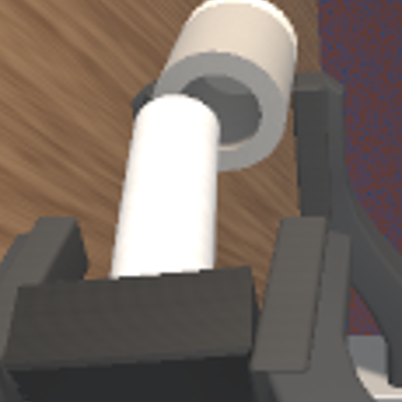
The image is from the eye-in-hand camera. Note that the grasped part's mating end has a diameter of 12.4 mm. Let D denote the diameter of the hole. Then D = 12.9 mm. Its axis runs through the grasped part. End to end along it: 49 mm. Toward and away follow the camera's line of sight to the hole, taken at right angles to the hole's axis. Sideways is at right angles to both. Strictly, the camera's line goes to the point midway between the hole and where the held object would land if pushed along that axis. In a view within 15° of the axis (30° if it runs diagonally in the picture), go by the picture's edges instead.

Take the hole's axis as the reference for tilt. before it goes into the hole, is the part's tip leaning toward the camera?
yes
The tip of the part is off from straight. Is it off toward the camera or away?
toward
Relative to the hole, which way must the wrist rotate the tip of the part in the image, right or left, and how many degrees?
Right, 9 degrees
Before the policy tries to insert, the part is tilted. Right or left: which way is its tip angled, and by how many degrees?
Left, 9 degrees
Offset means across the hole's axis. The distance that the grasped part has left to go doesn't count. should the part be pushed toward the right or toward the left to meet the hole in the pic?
toward the right
